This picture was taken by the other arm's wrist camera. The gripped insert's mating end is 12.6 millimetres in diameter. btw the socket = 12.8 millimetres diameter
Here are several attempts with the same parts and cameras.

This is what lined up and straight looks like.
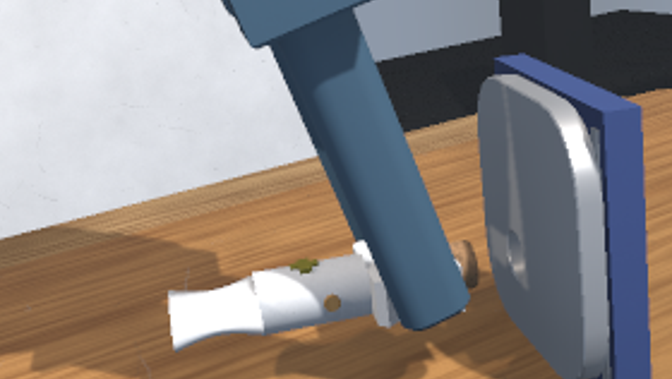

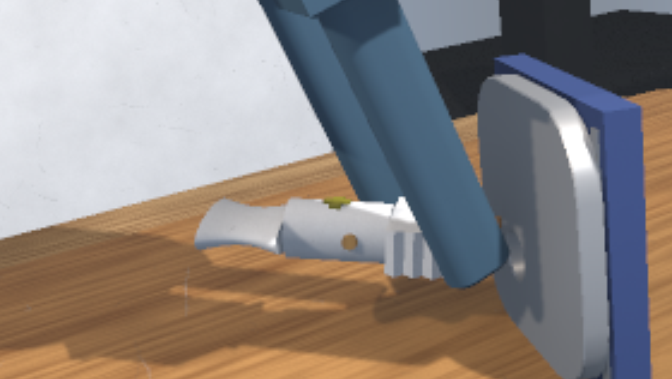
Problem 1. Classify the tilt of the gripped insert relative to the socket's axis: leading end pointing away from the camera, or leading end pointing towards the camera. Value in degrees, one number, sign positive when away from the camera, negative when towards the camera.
-17

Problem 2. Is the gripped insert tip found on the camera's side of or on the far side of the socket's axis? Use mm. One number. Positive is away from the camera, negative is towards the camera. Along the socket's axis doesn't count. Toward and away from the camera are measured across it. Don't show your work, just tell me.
-1.7

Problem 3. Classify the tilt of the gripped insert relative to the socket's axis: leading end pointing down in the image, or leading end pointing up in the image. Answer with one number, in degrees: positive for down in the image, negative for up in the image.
14

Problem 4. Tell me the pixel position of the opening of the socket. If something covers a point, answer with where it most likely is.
(515, 255)

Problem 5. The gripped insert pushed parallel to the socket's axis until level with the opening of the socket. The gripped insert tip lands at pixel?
(513, 237)

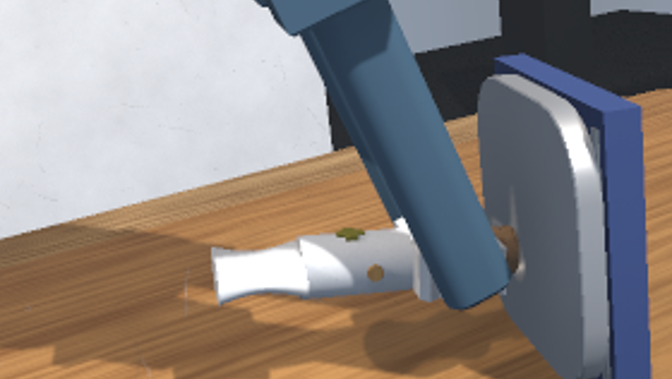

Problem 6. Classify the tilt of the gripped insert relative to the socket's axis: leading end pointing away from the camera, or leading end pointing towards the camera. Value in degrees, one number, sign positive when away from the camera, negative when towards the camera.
2

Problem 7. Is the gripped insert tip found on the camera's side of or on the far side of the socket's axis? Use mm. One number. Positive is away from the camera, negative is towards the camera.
-0.6

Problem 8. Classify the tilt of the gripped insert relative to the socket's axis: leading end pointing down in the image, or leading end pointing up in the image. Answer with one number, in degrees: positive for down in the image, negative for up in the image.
5

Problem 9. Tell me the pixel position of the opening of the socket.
(515, 255)

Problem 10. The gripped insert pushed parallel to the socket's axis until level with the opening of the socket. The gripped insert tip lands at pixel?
(514, 249)

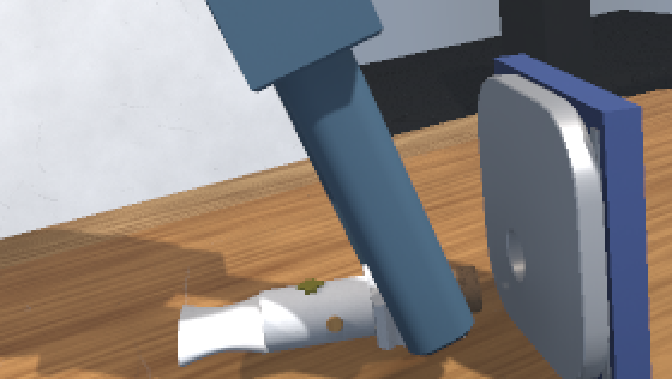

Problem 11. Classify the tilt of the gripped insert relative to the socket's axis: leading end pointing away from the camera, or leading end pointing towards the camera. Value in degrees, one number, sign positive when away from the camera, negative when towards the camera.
-5

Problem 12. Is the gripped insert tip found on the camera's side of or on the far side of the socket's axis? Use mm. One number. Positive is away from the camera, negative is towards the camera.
4.4

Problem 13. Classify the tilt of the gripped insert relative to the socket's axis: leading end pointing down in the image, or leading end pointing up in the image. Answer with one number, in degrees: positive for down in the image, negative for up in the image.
2

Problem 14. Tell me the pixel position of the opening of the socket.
(515, 255)

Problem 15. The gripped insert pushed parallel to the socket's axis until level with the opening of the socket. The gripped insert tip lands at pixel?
(515, 280)

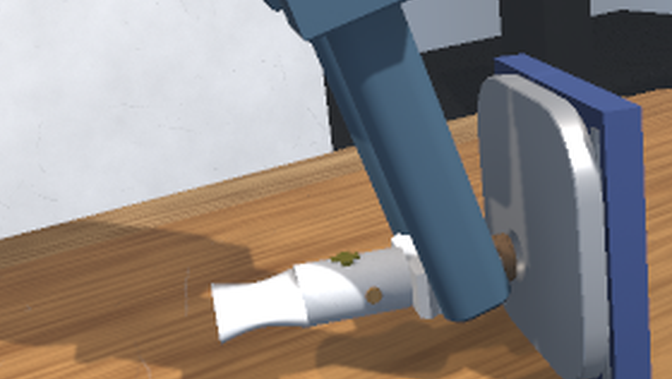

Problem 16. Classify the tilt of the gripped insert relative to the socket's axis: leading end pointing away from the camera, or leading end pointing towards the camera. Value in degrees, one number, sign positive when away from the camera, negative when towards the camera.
0

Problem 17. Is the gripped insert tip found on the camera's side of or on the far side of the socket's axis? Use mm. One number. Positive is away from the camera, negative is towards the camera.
-0.1

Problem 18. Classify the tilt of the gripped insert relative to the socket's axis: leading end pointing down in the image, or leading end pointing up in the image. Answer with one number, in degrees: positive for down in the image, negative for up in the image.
0

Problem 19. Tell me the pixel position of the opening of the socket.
(515, 255)

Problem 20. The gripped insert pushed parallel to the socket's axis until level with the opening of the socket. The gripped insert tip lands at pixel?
(515, 255)

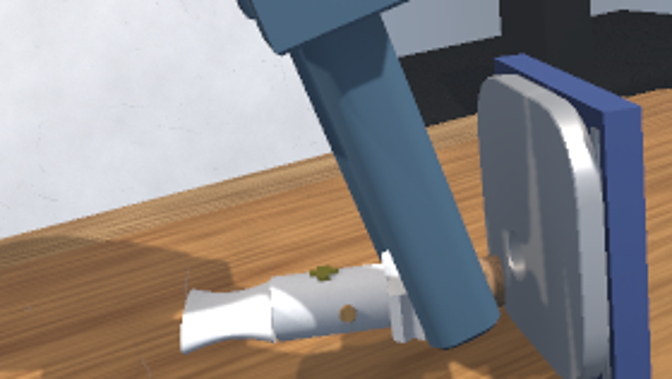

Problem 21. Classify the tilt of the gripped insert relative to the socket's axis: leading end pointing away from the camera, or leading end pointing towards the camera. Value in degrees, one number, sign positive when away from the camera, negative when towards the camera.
-8

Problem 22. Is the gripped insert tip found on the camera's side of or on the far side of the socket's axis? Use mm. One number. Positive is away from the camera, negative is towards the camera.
-13.3

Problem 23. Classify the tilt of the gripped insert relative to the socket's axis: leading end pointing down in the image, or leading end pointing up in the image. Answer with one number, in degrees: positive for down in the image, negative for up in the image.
4

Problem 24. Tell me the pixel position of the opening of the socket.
(515, 255)

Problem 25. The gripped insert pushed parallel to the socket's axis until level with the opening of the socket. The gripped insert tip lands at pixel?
(534, 273)

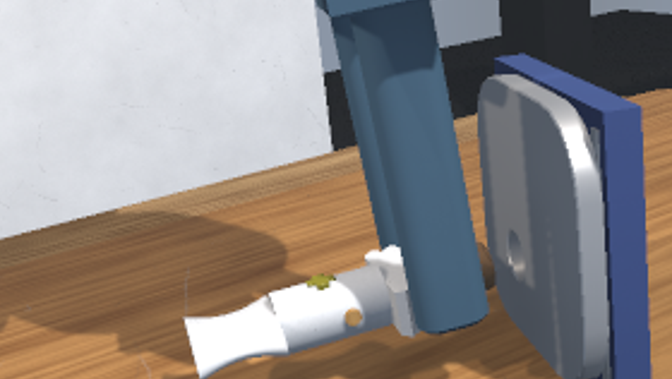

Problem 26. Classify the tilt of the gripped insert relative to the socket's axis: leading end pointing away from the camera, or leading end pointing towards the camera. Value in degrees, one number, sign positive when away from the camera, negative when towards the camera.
2

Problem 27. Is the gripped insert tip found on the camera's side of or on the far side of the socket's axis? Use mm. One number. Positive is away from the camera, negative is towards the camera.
-2.1

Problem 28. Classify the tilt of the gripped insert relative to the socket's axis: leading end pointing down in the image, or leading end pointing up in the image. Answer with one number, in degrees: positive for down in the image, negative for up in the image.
-5

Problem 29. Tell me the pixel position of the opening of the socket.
(515, 255)

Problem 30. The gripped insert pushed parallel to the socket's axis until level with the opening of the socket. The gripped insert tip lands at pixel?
(518, 258)

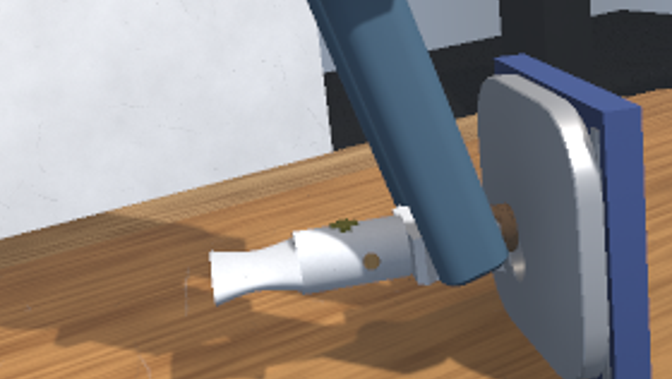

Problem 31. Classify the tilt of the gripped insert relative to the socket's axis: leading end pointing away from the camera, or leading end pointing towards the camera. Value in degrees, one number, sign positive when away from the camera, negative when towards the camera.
-2

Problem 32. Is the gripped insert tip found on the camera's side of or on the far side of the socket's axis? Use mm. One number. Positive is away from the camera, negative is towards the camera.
-4.0

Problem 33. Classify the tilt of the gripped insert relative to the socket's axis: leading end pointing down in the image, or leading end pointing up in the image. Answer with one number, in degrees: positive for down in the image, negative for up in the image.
1

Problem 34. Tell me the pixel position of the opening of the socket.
(515, 255)

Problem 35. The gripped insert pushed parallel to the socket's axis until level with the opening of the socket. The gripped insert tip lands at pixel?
(514, 226)
